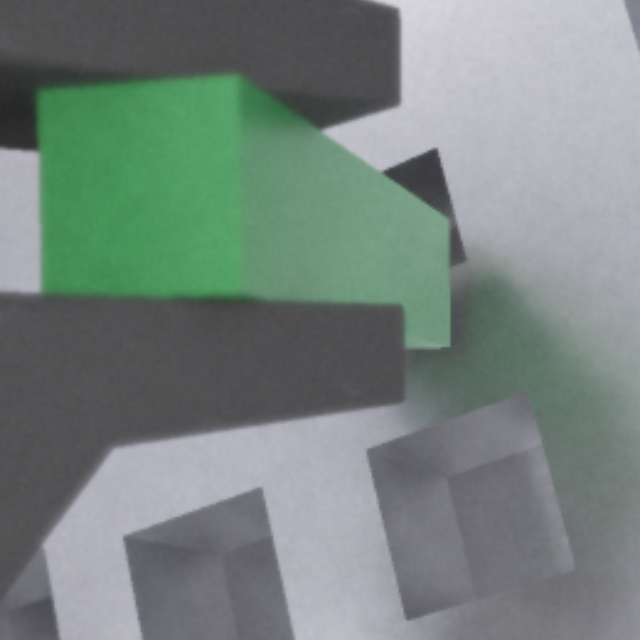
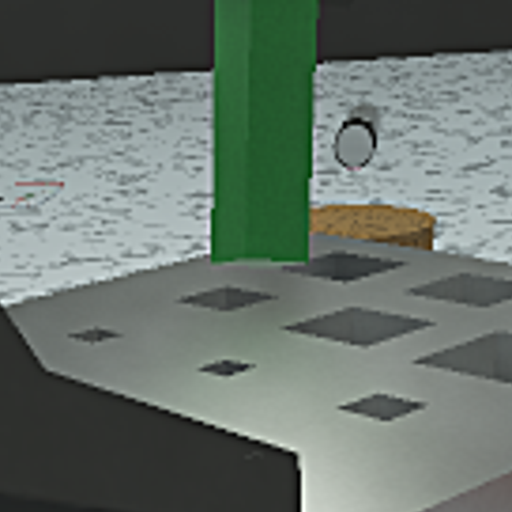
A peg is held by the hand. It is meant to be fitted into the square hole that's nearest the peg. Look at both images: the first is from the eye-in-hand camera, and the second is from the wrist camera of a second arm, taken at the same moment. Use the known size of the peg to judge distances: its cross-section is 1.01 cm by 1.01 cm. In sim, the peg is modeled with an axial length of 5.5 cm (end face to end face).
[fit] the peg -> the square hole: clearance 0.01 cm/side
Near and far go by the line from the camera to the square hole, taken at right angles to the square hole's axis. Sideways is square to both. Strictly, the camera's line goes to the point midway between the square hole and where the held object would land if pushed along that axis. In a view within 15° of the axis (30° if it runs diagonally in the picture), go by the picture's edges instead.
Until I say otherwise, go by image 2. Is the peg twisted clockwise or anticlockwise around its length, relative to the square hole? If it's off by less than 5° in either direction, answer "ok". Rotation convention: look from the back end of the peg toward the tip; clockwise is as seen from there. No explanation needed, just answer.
Clockwise

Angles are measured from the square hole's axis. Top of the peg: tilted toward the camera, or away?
Away

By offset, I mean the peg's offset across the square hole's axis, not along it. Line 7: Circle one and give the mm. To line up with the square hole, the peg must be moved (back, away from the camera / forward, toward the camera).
Forward, toward the camera, 3.8 mm

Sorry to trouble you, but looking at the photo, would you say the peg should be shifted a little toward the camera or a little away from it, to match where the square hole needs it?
toward

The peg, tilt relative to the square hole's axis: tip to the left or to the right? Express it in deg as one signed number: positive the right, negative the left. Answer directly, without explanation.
-2

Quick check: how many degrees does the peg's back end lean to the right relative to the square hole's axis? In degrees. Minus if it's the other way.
2

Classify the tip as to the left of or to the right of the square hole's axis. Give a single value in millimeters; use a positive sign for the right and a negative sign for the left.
4.7
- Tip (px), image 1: (387, 285)
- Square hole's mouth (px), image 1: (395, 226)
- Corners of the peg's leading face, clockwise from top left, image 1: (324, 225), (449, 219), (450, 347), (326, 350)
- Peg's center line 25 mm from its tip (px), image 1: (304, 254)
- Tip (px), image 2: (259, 263)
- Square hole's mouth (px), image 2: (226, 298)
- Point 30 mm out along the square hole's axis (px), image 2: (220, 46)
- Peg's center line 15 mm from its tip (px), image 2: (262, 142)
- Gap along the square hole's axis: 3.6 mm
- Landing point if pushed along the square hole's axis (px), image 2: (259, 290)
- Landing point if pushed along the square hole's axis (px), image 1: (405, 296)

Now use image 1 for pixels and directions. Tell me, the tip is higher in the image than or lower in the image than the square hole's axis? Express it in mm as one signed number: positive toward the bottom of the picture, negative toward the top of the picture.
4.4

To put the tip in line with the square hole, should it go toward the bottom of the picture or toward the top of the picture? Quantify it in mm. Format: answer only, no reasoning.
Up, 4.4 mm
